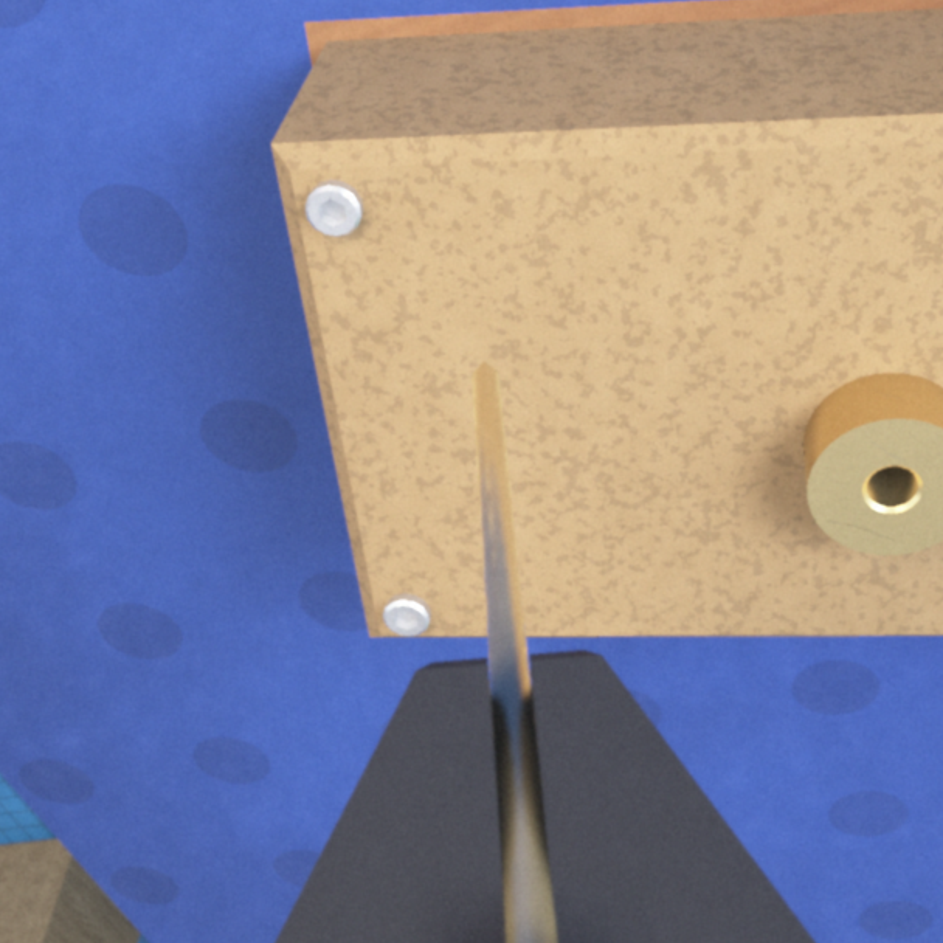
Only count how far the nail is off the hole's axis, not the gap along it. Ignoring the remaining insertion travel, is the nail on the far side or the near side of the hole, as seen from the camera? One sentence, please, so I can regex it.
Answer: It is on the near side.
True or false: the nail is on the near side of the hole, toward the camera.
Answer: True
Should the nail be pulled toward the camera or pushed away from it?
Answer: pushed
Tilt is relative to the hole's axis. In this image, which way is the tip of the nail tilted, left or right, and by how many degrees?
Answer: Left, 9 degrees
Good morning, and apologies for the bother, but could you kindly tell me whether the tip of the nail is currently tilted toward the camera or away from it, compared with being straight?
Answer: Away
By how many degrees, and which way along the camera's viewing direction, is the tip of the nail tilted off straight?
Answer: 9° away from the camera
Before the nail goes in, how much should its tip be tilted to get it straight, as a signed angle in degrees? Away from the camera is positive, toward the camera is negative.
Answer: -9°
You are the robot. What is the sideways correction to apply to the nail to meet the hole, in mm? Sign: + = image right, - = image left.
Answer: +35.9 mm
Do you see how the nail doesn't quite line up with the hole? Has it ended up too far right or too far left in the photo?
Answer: It's ended up too far left.
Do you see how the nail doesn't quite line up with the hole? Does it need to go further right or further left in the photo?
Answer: It needs to go further right.
